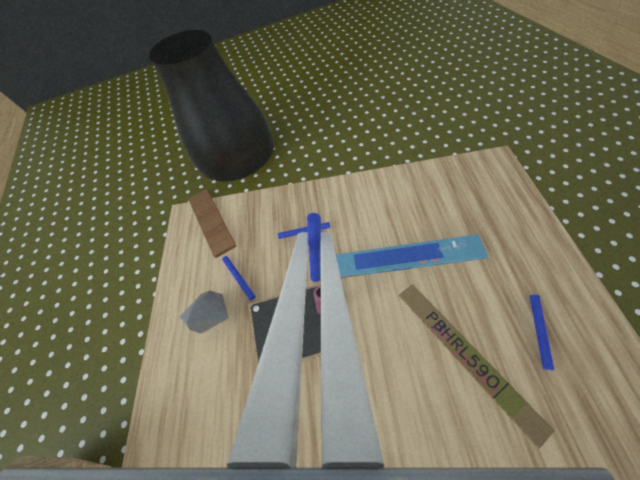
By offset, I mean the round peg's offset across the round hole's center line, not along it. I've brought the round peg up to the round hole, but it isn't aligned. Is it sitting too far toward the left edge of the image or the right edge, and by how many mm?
The left edge, 3 mm
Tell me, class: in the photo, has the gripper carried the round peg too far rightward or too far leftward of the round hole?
It has carried it too far leftward.
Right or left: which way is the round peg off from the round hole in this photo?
It's off to the left.
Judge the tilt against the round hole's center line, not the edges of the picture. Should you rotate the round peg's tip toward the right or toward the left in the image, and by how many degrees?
Toward the right, 3.3°
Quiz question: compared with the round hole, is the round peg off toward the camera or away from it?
Away from it
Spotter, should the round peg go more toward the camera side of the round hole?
Yes
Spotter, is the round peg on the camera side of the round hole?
No
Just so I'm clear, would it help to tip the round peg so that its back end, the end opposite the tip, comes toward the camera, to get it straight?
Yes
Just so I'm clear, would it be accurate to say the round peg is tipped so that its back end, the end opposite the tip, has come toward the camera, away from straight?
No
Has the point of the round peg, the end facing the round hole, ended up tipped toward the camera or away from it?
Toward the camera
